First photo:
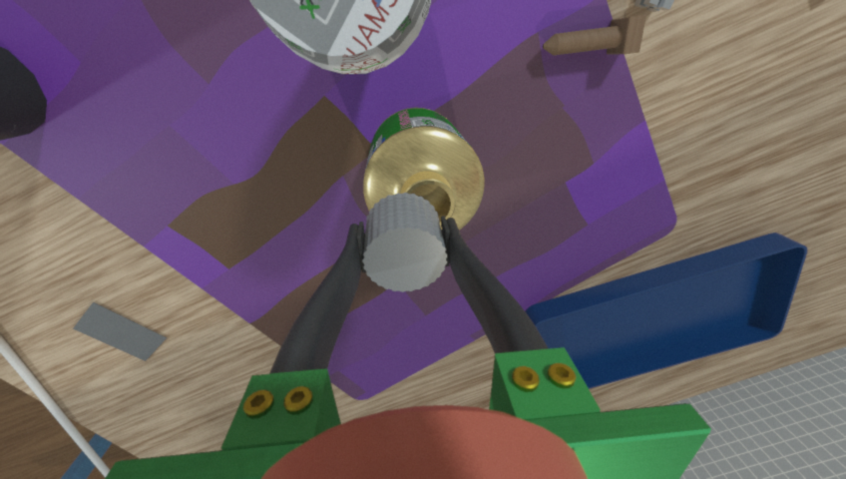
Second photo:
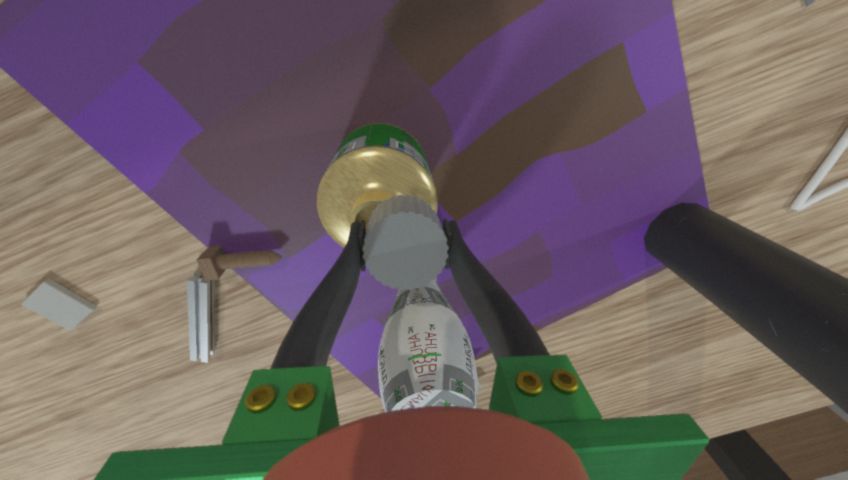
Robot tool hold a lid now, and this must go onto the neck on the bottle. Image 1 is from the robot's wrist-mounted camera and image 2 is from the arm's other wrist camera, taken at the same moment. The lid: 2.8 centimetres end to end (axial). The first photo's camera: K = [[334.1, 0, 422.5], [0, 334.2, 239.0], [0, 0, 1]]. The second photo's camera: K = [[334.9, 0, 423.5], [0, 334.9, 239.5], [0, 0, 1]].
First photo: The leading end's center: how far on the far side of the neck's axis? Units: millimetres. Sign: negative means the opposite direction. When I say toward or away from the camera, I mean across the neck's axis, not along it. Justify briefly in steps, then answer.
The first photo: leading end at [402, 224], neck at [428, 205]
The second photo: leading end at [404, 229], neck at [376, 224]
Let g be the gap along the axis, d the offset away from the first photo's camera, and s the offset to the right in the first photo
s ≈ -14.1 mm
In the first photo it looks 6.0 mm out along the axis: 0.41 g + 0.91 d + 0.09 s = 6.0
In the second photo it looks 1.1 mm out along the axis: 0.45 g - 0.87 d + 0.19 s = 1.1
Solving: g = 12.7 mm, d = 2.2 mm
=> 2.2
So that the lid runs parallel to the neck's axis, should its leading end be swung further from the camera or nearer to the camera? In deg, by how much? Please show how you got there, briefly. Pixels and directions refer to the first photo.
If it were straight, the lid would be seen about 27° from end-on
It's seen about 34° from end-on
Its tail end leans 34 - 27 = 7° further from the camera, so its leading end points nearer to the camera
=> Further, 7°
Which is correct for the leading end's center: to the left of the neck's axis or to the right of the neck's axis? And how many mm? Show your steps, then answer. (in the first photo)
Leading end at [402, 224], neck at [428, 205]
Gap along the axis ≈ 12.7 mm
Pushed straight on, it lands at [402, 213]
Its miss has a component of 27.3 px to the left
Scale that way ≈ 1.94 px/mm
Offset = 27.3 / 1.94 = 14.1 mm
=> Left, 14.1 mm
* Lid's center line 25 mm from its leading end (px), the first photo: [405, 257]
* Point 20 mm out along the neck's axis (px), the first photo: [432, 222]
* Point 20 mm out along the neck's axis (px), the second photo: [375, 244]
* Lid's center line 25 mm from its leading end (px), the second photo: [405, 250]
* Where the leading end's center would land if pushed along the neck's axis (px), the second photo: [403, 218]
